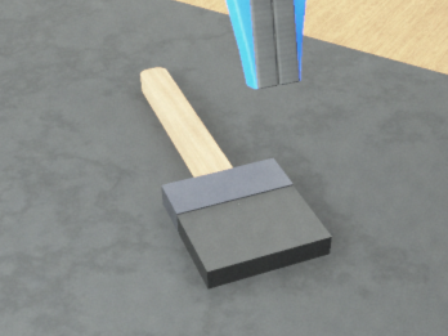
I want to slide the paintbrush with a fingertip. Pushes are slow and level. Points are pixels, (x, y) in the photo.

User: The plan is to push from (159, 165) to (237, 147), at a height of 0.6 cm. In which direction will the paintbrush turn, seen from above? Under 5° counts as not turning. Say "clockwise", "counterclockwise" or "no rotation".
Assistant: clockwise
